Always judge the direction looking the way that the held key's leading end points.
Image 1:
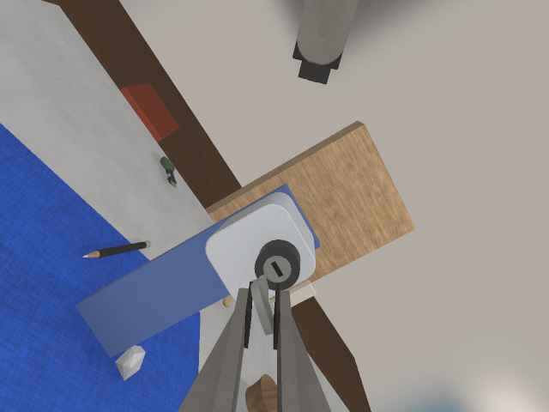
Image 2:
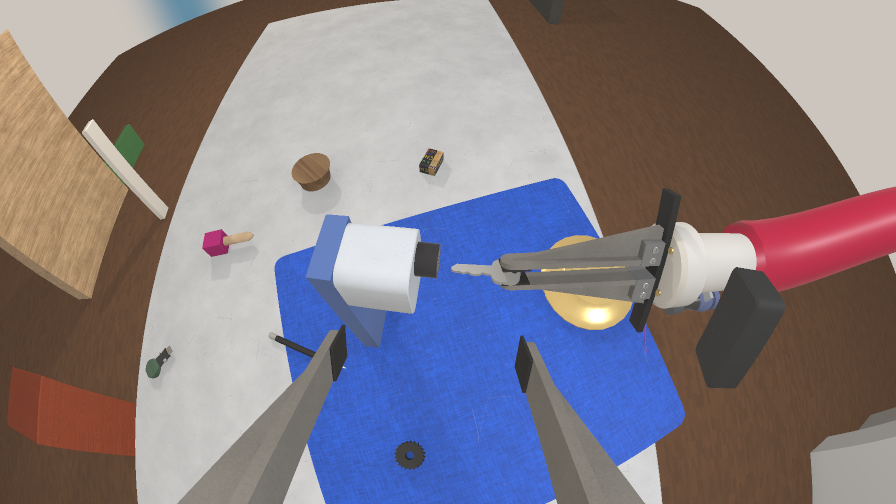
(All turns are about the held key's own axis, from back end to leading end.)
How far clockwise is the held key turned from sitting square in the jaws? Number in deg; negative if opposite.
-22
